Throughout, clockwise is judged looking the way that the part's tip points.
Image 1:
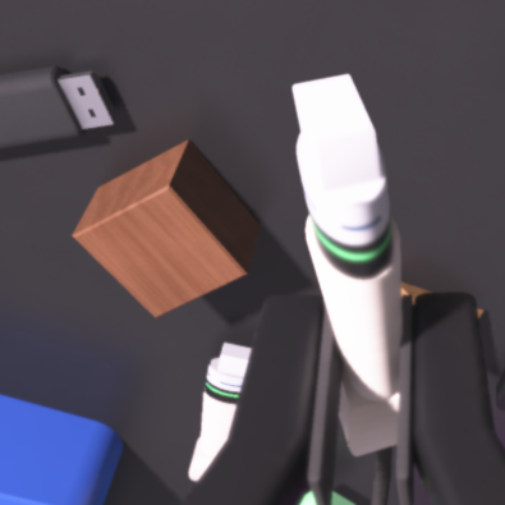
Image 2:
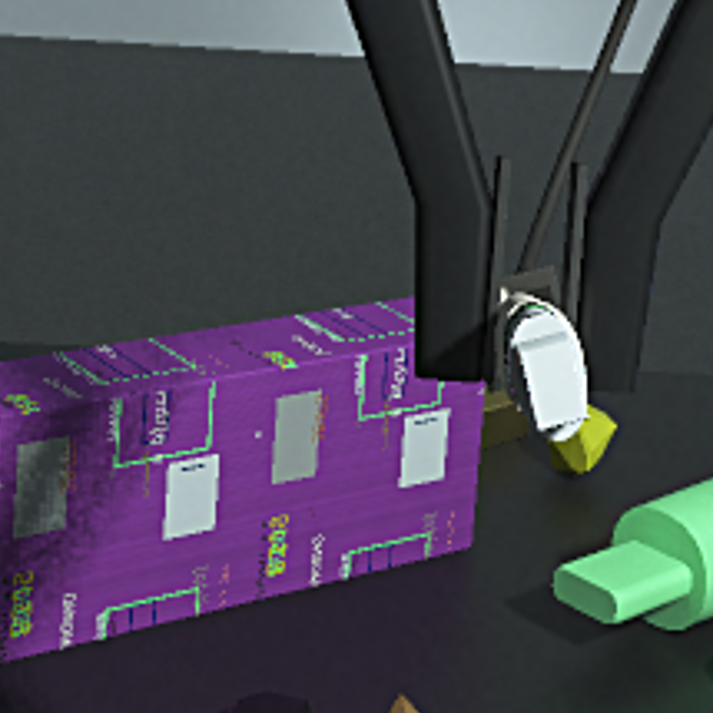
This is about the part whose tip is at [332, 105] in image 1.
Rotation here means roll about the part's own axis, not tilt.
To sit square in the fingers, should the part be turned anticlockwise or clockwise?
anticlockwise
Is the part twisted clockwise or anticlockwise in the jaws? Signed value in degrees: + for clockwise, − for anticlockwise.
18
